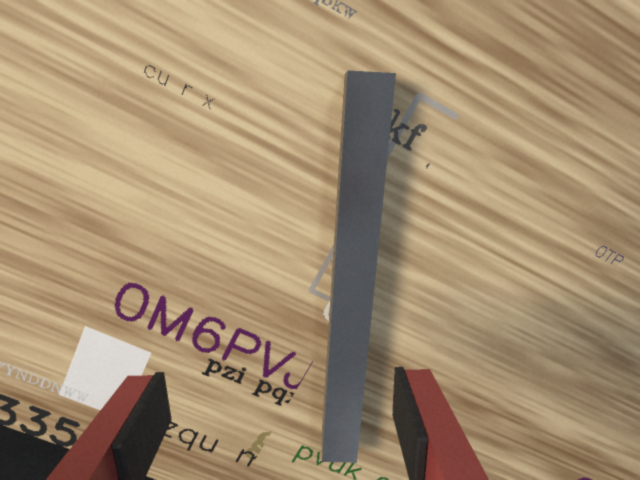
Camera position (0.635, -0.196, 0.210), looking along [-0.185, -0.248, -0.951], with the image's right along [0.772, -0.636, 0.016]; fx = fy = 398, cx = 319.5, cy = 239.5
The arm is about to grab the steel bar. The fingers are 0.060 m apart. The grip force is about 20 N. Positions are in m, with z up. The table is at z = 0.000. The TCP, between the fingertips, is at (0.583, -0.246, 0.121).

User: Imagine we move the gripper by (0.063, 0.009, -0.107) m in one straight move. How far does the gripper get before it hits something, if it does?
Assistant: All the way
